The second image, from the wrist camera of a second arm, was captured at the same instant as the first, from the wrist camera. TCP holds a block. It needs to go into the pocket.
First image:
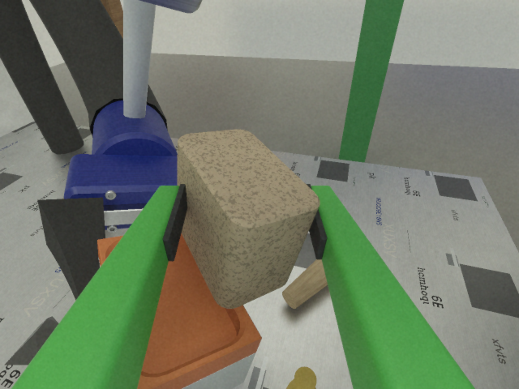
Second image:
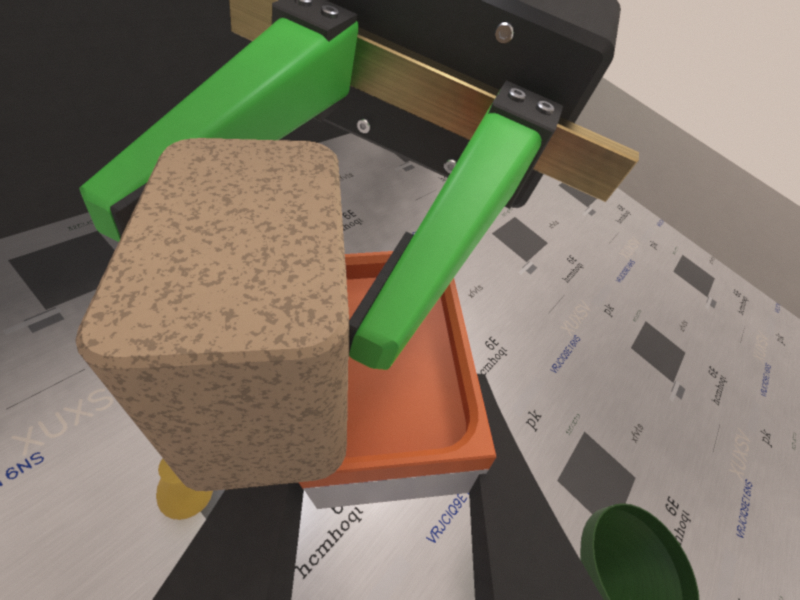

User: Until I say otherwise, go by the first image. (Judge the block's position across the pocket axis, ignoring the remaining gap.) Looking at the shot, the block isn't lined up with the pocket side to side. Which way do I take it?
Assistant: Left
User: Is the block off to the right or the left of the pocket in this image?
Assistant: The right
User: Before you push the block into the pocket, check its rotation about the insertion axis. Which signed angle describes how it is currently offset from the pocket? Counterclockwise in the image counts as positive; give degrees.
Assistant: +2°
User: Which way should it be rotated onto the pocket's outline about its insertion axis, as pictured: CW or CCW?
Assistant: CW
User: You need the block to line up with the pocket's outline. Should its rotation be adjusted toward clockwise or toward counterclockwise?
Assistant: It should be adjusted toward clockwise.
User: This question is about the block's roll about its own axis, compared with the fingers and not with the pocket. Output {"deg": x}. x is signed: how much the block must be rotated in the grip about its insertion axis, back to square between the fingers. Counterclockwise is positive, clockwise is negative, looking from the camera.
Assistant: {"deg": -29}
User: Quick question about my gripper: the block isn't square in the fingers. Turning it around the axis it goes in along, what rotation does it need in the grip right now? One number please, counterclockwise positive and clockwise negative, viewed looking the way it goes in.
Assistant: -29°
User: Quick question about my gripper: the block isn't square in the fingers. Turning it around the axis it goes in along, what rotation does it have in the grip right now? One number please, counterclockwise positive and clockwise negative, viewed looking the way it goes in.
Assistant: 29°
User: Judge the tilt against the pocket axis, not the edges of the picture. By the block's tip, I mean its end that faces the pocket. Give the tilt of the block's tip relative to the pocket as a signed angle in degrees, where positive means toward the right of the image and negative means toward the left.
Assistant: +3°
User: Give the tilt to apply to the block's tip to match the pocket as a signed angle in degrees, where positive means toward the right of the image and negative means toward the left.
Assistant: -3°
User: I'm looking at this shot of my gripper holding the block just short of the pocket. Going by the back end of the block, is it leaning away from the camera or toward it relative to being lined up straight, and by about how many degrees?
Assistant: Toward the camera, 7°
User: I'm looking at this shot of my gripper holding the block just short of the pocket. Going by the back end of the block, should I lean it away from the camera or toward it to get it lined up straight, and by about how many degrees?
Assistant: Away from the camera, 7°
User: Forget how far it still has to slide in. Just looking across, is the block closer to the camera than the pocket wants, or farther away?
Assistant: farther away
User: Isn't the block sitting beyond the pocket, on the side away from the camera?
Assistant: Yes
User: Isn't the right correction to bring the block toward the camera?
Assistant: Yes
